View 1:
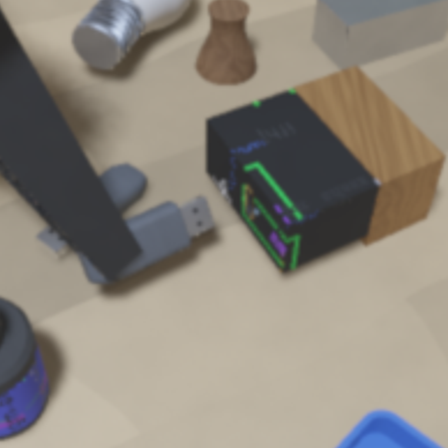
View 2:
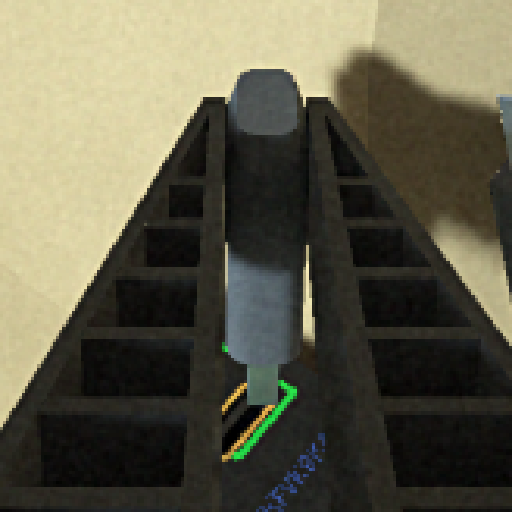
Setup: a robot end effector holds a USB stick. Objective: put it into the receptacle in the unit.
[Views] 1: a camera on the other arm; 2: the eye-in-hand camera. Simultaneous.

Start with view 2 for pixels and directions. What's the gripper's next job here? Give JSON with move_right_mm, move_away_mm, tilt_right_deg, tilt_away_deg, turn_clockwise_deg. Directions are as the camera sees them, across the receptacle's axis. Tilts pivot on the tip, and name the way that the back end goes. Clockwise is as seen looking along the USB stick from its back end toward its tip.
{"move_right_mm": -3.3, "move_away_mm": 1.9, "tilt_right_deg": 3, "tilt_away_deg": -2, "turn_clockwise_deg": 36}
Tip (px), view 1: [208, 210]
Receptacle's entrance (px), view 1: [249, 202]
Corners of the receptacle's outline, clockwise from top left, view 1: [246, 186], [253, 195], [251, 217], [245, 208]
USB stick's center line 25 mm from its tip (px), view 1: [148, 237]
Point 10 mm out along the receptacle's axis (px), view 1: [225, 211]
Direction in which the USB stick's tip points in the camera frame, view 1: [0.83, -0.39, 0.39]
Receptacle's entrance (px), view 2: [235, 420]
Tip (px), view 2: [262, 371]
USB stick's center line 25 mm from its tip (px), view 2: [264, 250]
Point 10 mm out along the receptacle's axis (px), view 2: [239, 380]
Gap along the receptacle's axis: 15 mm
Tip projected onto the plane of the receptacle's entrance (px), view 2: [255, 433]
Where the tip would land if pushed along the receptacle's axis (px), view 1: [244, 195]

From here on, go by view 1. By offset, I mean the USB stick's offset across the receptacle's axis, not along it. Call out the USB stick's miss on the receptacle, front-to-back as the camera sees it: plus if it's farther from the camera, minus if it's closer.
+2 mm

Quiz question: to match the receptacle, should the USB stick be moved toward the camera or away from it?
Toward it
